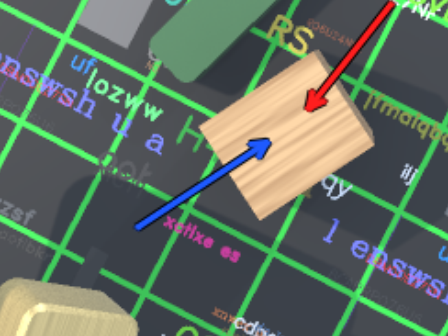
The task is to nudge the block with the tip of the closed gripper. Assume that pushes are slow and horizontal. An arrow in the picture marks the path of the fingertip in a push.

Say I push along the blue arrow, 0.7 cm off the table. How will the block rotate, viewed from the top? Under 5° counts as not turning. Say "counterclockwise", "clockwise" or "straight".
straight
